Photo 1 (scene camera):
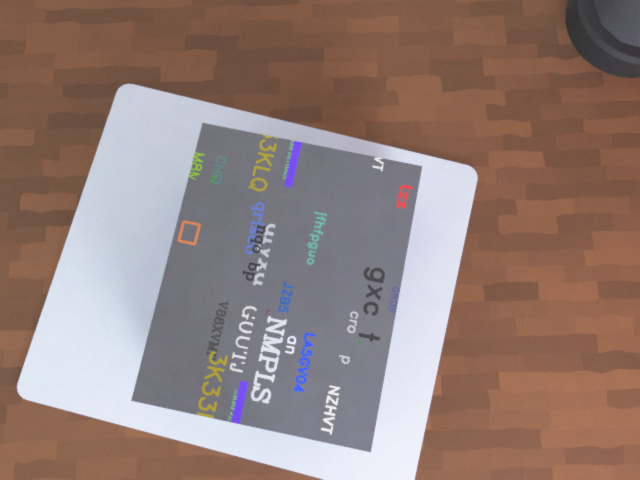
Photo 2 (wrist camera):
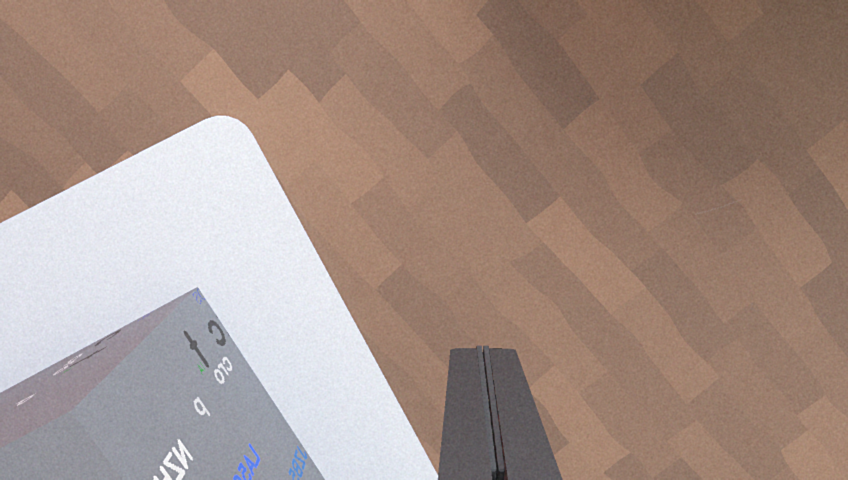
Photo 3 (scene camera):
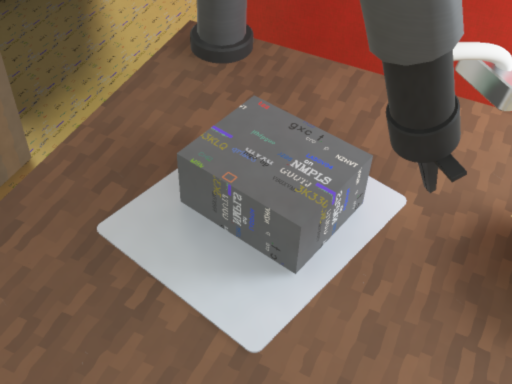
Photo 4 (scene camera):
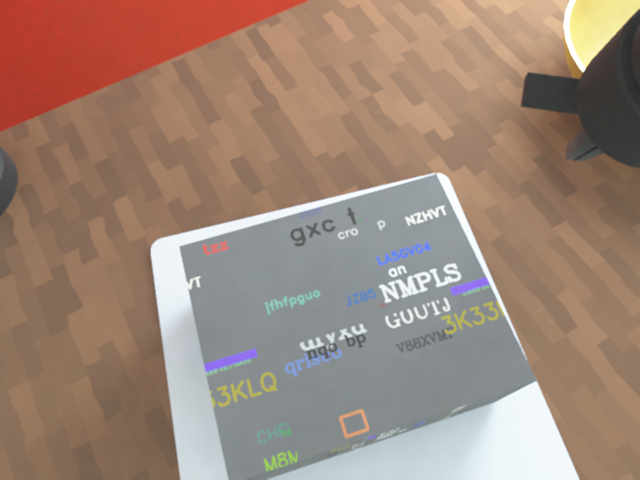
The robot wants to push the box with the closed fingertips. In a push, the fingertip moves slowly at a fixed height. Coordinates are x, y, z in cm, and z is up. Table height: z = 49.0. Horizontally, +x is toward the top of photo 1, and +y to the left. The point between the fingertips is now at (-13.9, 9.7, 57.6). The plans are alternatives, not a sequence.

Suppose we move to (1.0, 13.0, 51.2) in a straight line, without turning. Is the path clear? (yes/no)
no

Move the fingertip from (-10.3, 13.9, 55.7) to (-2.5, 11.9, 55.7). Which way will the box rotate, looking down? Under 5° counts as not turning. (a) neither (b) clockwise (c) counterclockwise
a

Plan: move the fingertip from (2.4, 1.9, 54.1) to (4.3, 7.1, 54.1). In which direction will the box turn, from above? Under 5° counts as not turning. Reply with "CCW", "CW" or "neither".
CCW

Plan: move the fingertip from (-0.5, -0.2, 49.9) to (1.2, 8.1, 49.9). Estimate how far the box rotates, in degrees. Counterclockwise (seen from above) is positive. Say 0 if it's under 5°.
0

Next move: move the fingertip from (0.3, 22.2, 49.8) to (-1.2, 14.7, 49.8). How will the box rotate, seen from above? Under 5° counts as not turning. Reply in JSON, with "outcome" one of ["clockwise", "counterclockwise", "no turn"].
{"outcome": "counterclockwise"}

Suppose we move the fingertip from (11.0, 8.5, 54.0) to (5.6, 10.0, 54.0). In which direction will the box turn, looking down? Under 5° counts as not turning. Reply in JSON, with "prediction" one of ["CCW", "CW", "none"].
{"prediction": "none"}

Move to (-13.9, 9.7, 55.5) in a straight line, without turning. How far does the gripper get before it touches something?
All the way

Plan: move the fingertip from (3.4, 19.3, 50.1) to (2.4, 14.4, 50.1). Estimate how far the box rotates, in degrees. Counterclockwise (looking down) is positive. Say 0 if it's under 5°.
0

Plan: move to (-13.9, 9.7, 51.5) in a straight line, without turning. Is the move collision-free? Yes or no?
Yes

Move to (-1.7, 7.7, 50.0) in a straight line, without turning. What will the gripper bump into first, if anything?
The box
